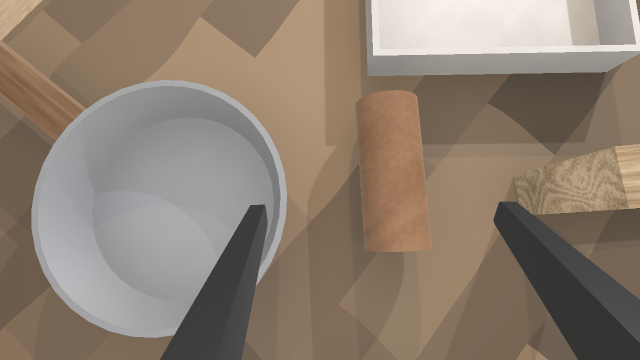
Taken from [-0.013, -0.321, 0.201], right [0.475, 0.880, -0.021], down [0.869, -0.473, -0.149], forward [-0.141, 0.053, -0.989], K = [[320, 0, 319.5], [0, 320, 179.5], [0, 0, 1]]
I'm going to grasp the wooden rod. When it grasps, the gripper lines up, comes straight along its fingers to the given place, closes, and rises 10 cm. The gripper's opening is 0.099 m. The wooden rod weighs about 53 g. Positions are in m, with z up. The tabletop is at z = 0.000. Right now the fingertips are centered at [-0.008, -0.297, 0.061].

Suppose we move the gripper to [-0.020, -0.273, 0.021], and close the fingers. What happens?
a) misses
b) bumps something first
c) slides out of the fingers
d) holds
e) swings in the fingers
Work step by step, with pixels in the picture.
Open fingertips: [307, 177] and [482, 175]
Their height above the table: 0.021 m
Way in: clear.
The fingers overlap it by 0.025 m from their tips.
Width at the pads: 0.035 m
Once gripped, the pads press on it about 5° from head-on.
Weight: about 53 g
Center of mass: [391, 173]
The pads can hold that.
Answer: d

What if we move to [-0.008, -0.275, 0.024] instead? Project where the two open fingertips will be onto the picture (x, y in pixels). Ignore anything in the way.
[314, 197] and [495, 194]

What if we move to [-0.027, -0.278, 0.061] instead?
[285, 155] and [509, 151]
